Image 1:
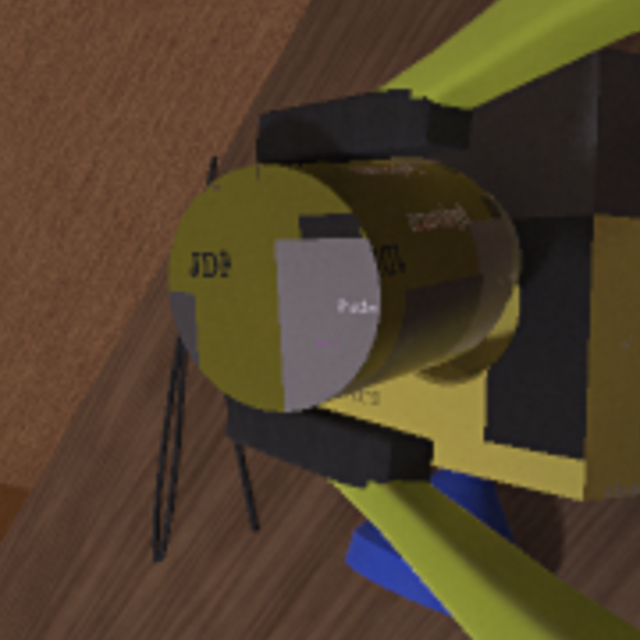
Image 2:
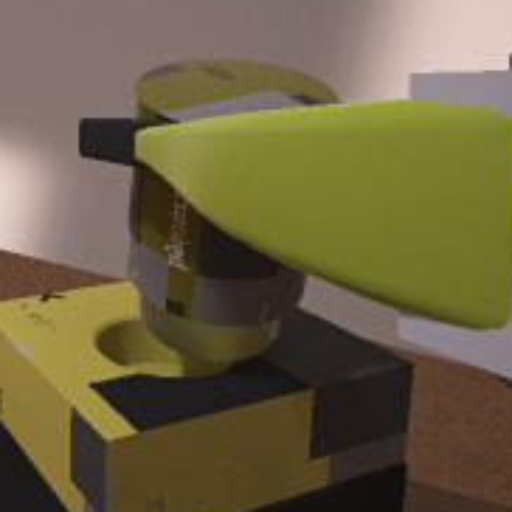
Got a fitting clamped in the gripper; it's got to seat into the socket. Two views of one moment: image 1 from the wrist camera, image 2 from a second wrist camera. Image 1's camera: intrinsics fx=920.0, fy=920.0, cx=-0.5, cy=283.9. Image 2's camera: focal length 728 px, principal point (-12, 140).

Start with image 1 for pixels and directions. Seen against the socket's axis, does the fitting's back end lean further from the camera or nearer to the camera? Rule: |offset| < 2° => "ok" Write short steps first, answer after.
If it were straight, the fitting would be seen about 40° from end-on
It's seen about 26° from end-on
Its back end leans 40 - 26 = 14° nearer to the camera, so its tip points further from the camera
Final answer: Nearer

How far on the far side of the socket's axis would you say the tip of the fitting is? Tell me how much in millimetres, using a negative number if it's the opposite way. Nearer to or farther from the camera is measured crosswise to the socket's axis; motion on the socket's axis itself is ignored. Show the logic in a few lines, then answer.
Image 1: tip at (438, 256), socket at (443, 301)
Image 2: tip at (206, 316), socket at (164, 342)
Let g be the gap along the axis, d the offset away from image 1's camera, and s the offset downward in image 1
s ≈ -8.8 mm
In image 1 it looks 1.0 mm out along the axis: 0.64 g + 0.77 d + 0.03 s = 1.0
In image 2 it looks 6.7 mm out along the axis: 0.91 g + 0.35 d - 0.24 s = 6.7
Solving: g = 6.5 mm, d = -3.7 mm
Final answer: -3.7

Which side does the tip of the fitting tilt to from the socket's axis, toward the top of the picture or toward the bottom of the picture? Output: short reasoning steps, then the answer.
Tip at (438, 256)
50 mm back along its center line: (286, 285)
If it were straight, that would be at (228, 244)
The difference has a component of 38.4 px toward the bottom of the picture
At about 6.11 px/mm, that's 38.4 / 6.11 = 6.3 mm
Its back end leans asin(6.3 / 50) = 7° that way, so its tip points toward the top of the picture
Final answer: Up
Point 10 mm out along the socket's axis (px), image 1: (406, 300)
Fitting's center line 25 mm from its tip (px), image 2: (217, 225)
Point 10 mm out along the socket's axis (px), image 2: (165, 301)
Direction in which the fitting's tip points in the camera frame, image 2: [0.04, 0.90, 0.44]
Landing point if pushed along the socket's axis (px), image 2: (205, 343)
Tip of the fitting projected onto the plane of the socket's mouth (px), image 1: (462, 257)

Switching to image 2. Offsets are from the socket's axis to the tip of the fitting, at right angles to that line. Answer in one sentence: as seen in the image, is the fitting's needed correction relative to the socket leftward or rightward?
Its needed correction is leftward.

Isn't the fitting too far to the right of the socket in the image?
Yes
